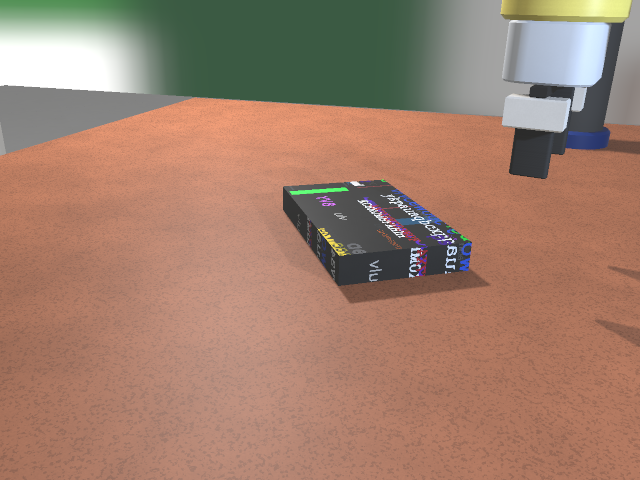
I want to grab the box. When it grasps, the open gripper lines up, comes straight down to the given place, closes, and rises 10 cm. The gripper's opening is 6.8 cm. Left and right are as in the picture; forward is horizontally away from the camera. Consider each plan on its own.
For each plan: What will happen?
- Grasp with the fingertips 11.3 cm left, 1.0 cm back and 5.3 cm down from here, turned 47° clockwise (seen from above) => A finger hits the box on the way in.
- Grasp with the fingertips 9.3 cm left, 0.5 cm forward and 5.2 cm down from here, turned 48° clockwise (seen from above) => A finger hits the box on the way in.
